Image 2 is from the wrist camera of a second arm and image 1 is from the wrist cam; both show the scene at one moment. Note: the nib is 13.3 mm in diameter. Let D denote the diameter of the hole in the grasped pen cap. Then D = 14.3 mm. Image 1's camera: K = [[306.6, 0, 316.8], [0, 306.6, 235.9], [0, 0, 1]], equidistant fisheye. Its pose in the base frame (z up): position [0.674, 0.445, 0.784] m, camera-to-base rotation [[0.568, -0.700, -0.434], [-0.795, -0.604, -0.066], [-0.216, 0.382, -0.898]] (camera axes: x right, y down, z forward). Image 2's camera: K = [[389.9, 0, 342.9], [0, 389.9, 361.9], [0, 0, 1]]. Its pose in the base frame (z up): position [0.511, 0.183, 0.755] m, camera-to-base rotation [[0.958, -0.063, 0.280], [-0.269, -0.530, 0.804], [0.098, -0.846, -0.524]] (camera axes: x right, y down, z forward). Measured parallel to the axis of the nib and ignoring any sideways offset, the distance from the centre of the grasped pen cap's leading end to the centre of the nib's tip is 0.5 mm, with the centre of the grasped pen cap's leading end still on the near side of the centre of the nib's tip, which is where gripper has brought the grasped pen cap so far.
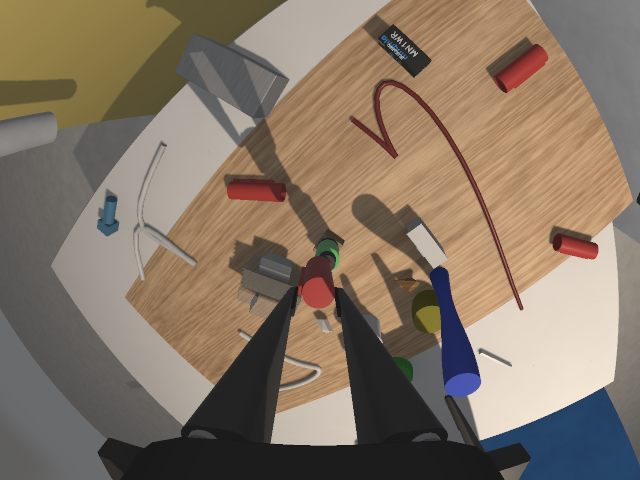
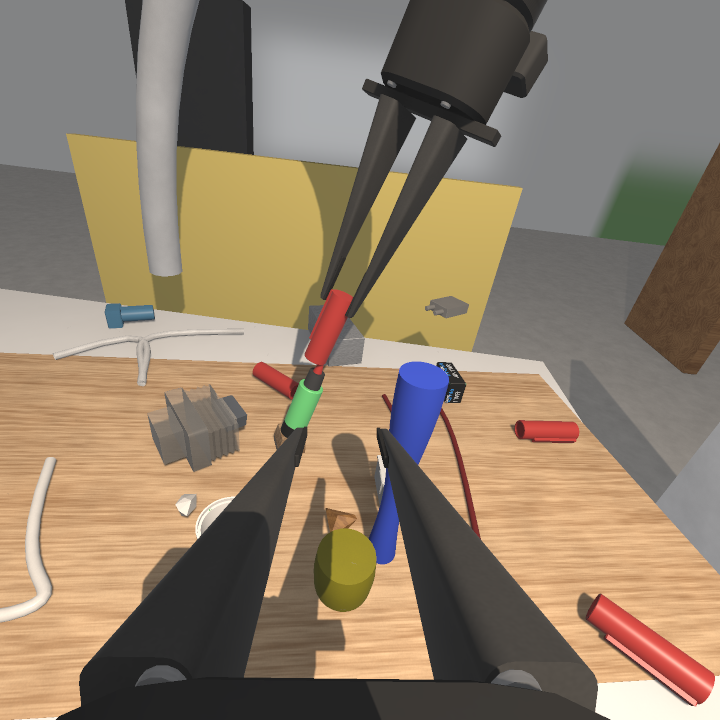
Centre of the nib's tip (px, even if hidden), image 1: (326, 266)
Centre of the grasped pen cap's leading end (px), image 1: (318, 268)
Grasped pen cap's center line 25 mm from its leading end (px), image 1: (318, 278)
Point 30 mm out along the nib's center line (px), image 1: (325, 279)
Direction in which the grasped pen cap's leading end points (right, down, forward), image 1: [0.00, -0.15, 0.99]
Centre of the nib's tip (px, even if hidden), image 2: (321, 362)
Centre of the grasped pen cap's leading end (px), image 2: (315, 358)
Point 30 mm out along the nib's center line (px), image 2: (336, 326)
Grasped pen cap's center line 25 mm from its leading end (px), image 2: (328, 329)
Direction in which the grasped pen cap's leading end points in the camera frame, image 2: [-0.41, 0.81, 0.42]
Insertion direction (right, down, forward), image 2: [-0.38, 0.83, 0.41]
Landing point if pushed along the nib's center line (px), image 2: (314, 359)
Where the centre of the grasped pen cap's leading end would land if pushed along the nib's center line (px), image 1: (318, 268)
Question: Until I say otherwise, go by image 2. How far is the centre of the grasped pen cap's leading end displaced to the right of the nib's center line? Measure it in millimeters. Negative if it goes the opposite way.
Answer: -5.4
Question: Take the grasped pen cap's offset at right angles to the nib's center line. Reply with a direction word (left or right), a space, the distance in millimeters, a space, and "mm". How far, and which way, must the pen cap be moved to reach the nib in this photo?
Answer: right 5.4 mm
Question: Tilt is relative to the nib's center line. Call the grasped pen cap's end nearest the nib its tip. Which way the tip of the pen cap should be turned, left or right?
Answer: It should be turned to the right.
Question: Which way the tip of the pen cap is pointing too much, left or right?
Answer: It points too much to the left.
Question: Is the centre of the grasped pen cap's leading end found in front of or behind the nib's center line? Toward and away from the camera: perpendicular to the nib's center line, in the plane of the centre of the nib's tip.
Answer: Behind
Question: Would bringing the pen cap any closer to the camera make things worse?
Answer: No
